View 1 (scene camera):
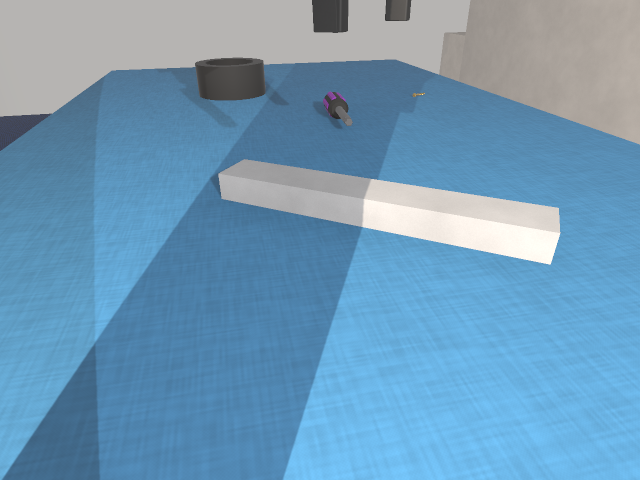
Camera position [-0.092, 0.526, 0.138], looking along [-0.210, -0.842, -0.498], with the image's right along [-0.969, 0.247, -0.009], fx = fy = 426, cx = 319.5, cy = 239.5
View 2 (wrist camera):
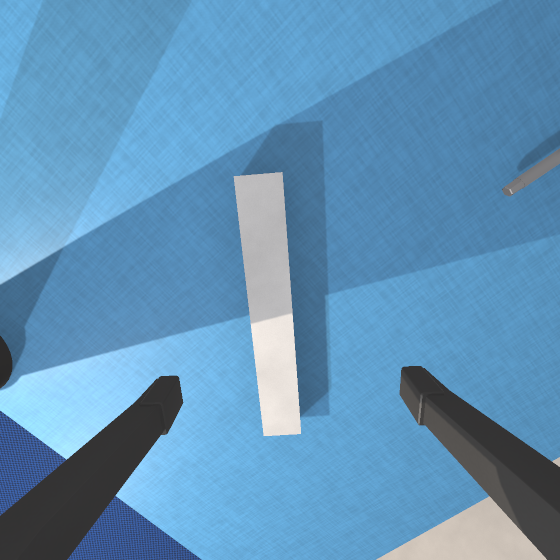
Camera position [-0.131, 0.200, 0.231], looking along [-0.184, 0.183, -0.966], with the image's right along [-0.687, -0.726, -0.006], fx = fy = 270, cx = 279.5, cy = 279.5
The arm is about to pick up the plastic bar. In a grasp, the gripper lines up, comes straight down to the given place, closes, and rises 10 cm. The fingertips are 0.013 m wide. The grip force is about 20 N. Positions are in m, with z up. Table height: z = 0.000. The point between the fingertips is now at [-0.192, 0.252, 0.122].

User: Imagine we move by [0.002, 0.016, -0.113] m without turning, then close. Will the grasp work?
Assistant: Yes

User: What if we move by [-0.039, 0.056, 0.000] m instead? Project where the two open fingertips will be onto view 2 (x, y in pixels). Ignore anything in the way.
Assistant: [166, 496] and [358, 490]

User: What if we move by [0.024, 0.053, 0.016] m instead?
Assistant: [45, 451] and [281, 443]

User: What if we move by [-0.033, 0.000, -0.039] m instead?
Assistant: [242, 382] and [405, 375]

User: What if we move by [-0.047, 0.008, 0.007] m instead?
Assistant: [238, 469] and [452, 462]
